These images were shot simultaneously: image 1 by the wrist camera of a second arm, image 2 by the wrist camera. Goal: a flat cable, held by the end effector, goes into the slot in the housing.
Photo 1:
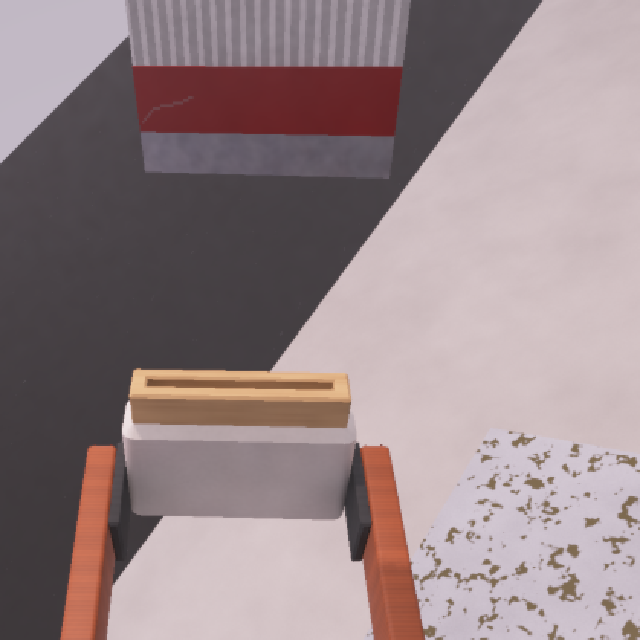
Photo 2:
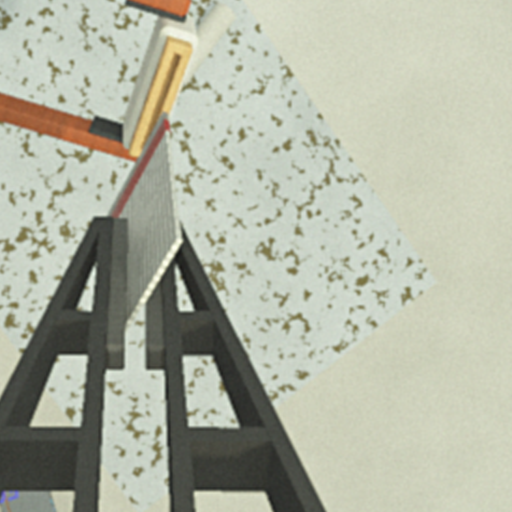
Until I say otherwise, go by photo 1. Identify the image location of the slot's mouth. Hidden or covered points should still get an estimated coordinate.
(240, 383)
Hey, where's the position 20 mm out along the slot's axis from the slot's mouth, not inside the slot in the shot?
(244, 247)
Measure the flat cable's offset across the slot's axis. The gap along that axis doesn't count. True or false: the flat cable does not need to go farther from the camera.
False
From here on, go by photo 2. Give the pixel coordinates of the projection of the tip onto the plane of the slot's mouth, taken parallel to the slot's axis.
(137, 104)
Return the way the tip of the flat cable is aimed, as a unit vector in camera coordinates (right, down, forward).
[-0.01, -0.42, 0.91]
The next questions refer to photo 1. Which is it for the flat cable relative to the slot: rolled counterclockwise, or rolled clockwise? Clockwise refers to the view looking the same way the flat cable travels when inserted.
clockwise
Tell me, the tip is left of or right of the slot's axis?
right
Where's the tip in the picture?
(264, 172)
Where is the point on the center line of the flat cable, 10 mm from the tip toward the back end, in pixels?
(263, 64)
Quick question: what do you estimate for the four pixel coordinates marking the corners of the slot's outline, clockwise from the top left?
(147, 377), (333, 380), (334, 389), (146, 385)
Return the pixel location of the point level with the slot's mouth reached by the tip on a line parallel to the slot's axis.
(253, 407)
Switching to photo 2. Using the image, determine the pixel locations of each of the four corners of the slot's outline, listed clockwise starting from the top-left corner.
(174, 53), (181, 55), (146, 152), (139, 150)
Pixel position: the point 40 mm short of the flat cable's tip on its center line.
(137, 275)
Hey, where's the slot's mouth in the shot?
(159, 104)
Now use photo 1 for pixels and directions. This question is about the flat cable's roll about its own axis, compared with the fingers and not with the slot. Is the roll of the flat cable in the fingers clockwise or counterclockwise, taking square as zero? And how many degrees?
clockwise, 26°
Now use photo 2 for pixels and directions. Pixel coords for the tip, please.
(136, 165)
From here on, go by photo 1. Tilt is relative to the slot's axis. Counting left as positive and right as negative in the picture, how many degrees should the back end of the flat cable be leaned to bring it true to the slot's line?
-3°
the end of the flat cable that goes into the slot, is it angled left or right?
right
